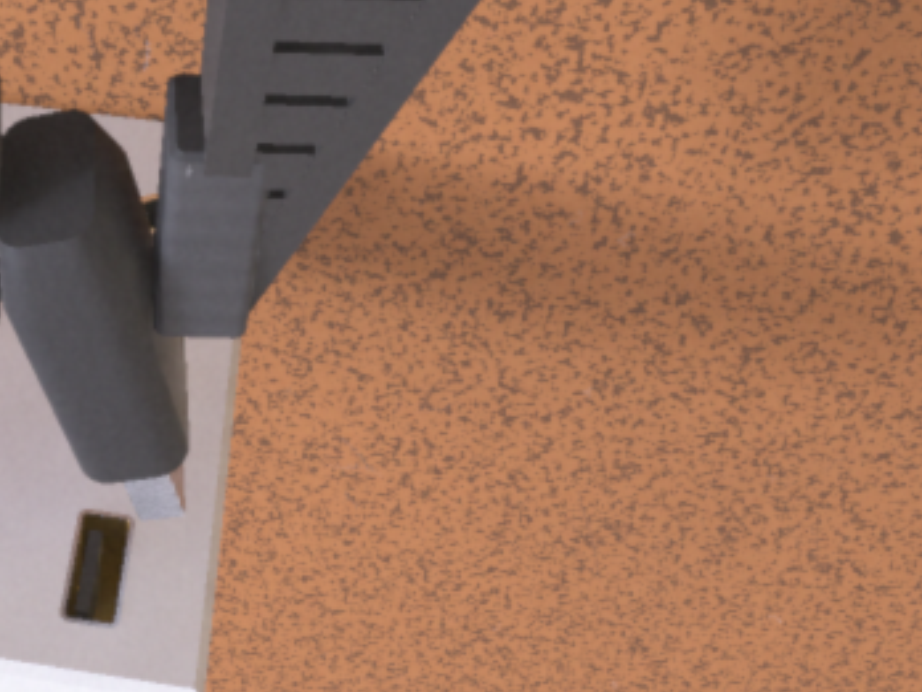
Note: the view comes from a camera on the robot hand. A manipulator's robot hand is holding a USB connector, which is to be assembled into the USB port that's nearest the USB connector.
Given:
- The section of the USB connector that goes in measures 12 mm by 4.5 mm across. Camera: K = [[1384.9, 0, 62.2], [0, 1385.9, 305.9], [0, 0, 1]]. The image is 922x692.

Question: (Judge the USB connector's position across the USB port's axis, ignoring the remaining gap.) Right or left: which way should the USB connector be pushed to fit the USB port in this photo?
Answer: It should be pushed to the left.
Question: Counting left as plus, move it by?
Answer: 5.4 mm
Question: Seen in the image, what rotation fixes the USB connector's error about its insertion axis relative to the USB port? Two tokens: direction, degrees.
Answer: clockwise 8
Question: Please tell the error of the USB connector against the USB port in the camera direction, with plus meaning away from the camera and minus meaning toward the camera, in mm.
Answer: +5.9 mm
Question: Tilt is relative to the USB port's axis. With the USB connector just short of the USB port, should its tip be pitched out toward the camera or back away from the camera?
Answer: Out toward the camera
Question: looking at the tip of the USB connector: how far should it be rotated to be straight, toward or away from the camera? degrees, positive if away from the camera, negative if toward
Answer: -6°
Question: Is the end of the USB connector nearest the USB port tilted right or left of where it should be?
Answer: right
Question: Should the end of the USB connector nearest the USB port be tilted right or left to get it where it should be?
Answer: left
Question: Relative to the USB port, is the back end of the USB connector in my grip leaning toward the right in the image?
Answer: No
